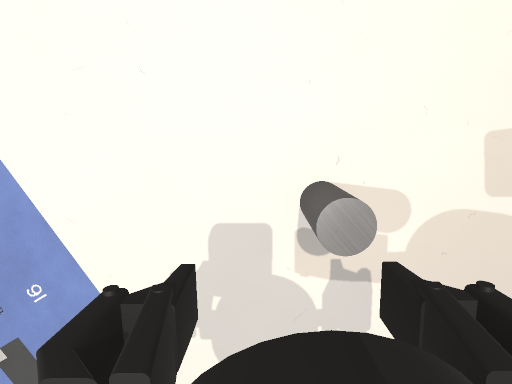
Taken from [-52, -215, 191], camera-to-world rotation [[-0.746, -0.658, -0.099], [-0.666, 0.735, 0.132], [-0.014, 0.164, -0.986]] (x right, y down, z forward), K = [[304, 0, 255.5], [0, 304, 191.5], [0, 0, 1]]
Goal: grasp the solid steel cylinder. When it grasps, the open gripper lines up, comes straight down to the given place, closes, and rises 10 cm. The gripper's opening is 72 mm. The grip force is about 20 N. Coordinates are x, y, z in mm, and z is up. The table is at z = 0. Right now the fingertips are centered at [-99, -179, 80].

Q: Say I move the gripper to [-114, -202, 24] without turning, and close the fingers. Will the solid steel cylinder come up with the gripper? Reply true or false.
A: true
